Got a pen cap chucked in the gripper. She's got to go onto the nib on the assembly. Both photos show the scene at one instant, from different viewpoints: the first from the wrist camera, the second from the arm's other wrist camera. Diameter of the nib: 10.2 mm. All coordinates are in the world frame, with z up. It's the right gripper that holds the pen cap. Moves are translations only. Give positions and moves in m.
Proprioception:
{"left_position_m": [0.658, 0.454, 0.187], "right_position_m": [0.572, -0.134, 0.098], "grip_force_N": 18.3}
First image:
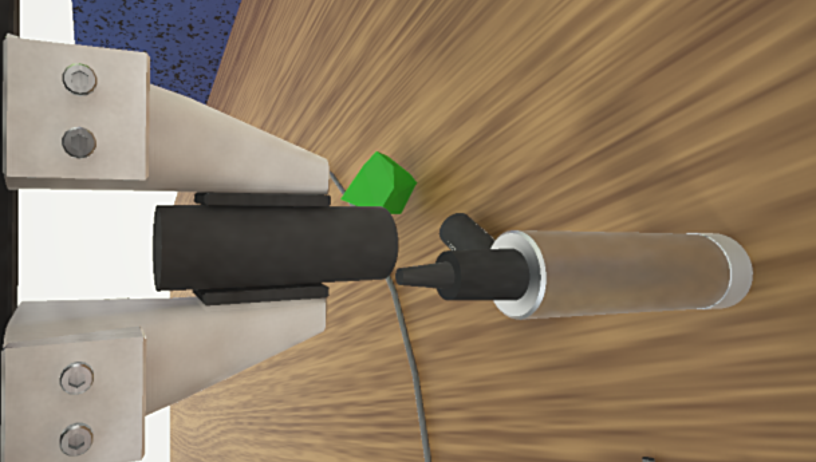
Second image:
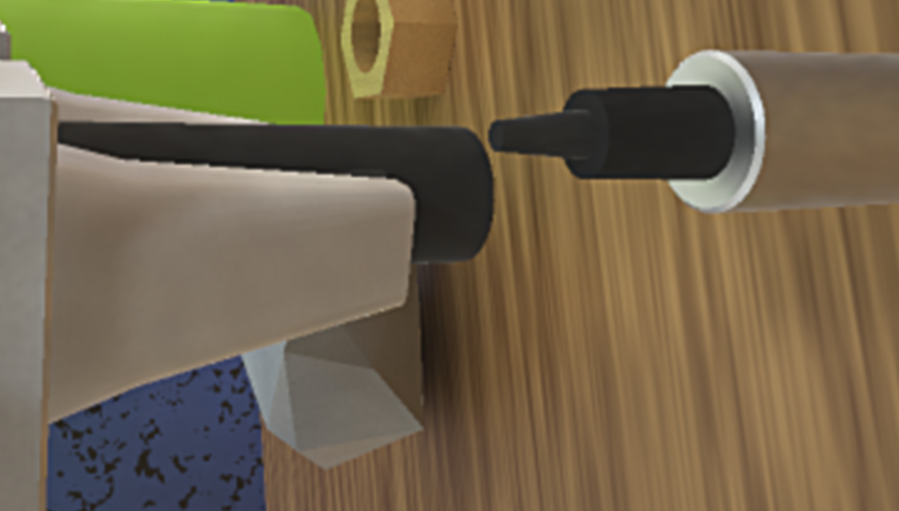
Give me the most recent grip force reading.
18.3 N

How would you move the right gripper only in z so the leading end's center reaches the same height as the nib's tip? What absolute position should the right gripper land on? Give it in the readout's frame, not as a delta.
[0.572, -0.134, 0.098]
